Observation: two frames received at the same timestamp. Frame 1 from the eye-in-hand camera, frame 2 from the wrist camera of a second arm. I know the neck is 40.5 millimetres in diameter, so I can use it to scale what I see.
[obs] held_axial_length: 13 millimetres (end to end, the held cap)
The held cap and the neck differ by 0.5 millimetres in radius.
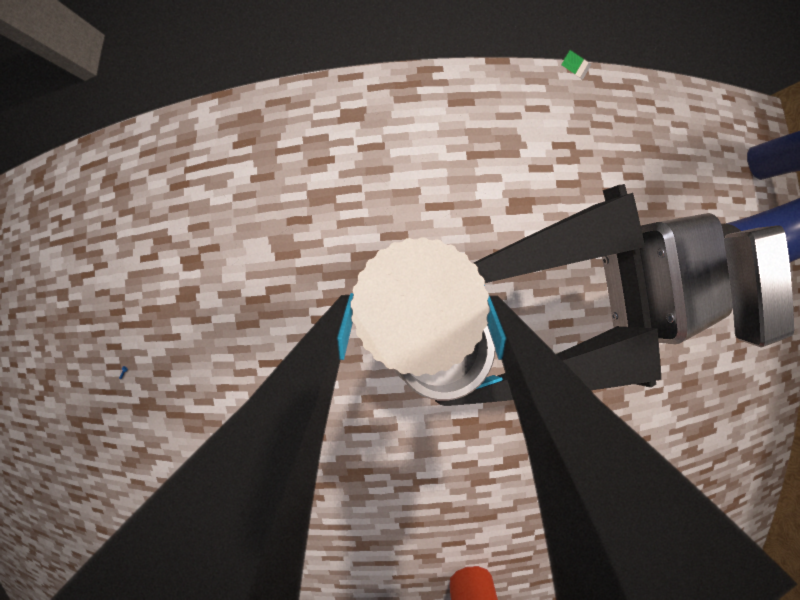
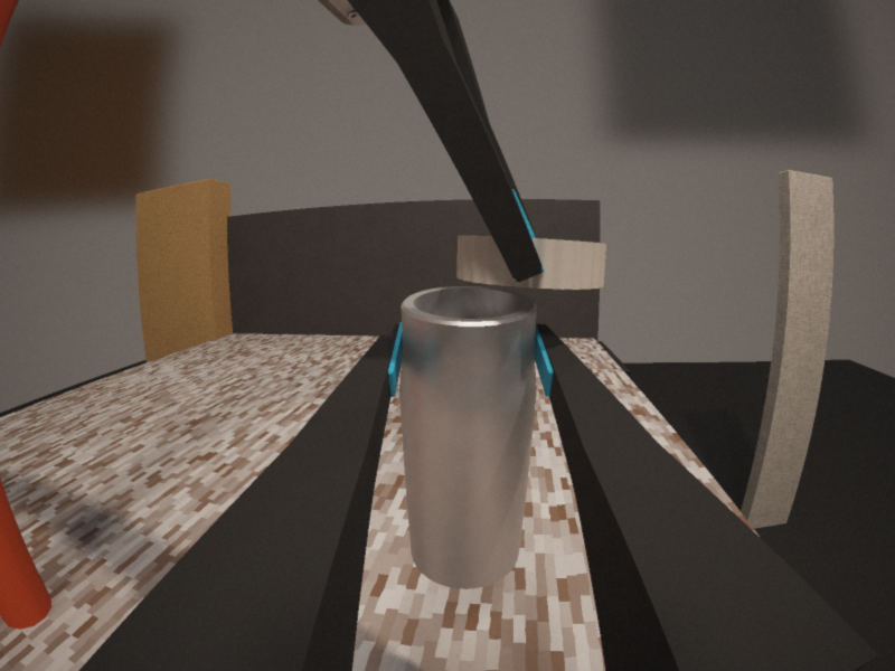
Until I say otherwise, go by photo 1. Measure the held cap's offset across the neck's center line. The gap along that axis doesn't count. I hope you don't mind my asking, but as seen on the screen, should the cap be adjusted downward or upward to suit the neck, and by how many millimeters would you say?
Downward, 17.5 mm
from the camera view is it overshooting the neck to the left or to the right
to the left
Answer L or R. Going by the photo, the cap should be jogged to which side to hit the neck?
R
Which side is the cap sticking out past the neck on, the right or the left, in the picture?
left
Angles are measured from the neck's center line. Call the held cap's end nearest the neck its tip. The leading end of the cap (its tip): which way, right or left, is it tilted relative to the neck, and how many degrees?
Right, 8.0°
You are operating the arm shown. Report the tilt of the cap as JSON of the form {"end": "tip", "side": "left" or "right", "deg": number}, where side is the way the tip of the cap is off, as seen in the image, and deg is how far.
{"end": "tip", "side": "right", "deg": 8.0}
